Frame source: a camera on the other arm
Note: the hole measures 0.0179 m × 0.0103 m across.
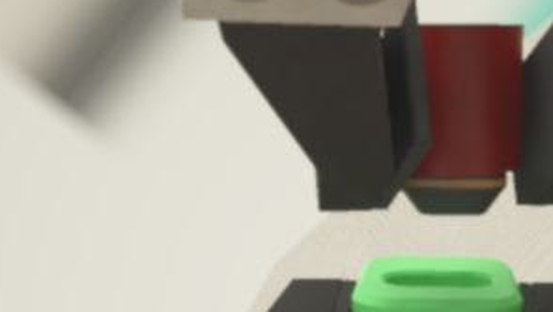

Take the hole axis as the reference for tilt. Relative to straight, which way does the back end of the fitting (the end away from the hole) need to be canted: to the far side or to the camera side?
Far side
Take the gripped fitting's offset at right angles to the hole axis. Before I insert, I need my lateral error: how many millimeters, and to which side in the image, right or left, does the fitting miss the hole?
2.0 mm, right
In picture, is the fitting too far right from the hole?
Yes
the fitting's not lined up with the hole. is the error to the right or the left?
to the right
